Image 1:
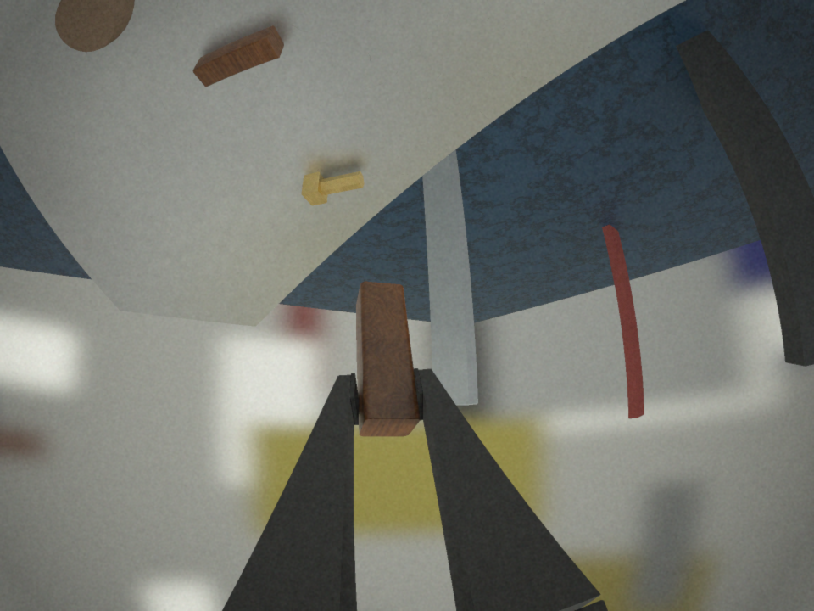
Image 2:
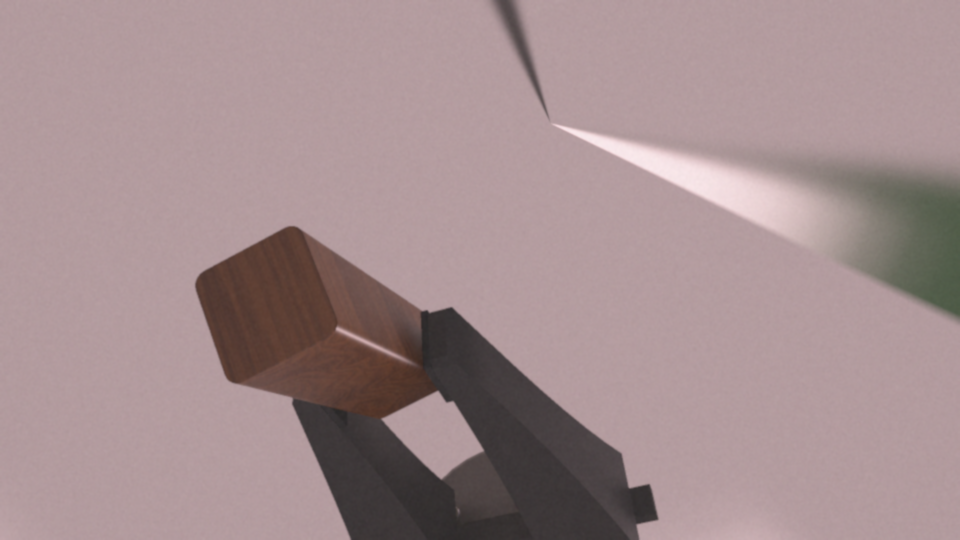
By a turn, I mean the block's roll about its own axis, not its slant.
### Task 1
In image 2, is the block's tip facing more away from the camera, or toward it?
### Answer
toward
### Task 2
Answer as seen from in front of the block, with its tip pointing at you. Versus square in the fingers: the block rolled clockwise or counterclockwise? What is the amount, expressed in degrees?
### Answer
counterclockwise, 13 deg
